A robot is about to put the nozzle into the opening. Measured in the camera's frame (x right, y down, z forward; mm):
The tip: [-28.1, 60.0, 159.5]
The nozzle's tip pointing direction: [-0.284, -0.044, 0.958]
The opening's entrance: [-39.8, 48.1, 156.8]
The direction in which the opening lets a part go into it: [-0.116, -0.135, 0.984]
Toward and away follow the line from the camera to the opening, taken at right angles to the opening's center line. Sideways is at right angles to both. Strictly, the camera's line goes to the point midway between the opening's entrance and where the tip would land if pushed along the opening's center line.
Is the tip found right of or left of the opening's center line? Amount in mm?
14.0 mm right
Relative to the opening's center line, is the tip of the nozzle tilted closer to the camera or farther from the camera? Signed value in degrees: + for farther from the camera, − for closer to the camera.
7
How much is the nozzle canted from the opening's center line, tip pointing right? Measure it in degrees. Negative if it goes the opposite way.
-9
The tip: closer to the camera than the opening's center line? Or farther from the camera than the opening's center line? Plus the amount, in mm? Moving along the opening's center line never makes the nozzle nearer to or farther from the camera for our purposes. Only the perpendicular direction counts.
9.4 mm farther
